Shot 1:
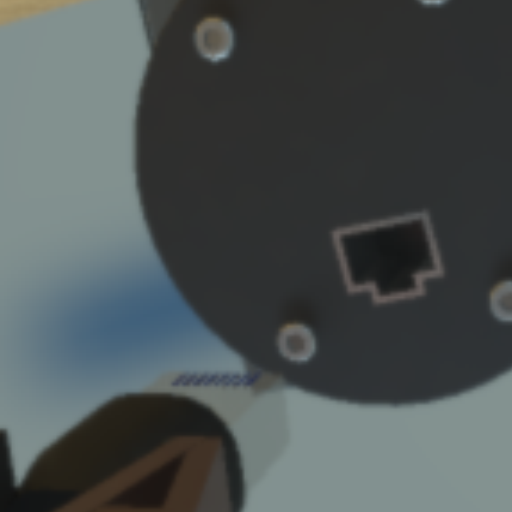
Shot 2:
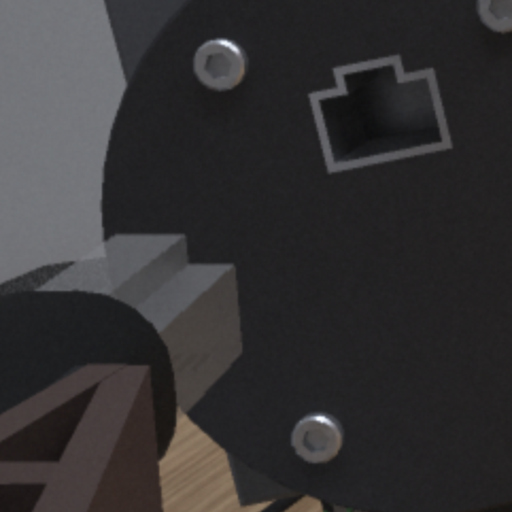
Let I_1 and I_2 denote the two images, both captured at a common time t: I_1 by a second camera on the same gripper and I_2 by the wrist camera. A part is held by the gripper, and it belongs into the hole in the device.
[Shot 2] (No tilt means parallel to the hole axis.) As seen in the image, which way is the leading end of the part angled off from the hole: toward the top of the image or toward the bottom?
top
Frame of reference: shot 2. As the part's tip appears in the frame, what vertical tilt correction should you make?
Tip tilted down
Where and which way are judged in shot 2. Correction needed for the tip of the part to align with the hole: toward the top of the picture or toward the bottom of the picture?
Up
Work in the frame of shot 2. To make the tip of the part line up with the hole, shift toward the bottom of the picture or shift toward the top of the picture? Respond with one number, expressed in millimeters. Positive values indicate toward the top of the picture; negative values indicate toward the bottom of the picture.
3.3
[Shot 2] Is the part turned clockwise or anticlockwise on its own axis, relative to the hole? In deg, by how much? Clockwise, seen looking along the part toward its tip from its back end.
11° clockwise
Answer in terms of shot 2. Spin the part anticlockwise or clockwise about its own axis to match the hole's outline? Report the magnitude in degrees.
11° anticlockwise
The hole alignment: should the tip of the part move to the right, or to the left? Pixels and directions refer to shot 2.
Right
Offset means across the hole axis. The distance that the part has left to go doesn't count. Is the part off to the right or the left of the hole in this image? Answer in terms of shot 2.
The left
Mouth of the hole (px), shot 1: [387, 252]
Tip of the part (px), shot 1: [228, 406]
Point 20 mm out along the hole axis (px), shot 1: [347, 296]
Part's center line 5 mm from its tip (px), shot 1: [209, 425]
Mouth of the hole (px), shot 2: [380, 120]
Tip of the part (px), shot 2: [158, 308]
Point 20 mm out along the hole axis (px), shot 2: [333, 152]
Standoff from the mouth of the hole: 63.8 mm
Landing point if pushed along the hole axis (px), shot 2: [371, 149]
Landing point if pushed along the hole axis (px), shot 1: [393, 229]
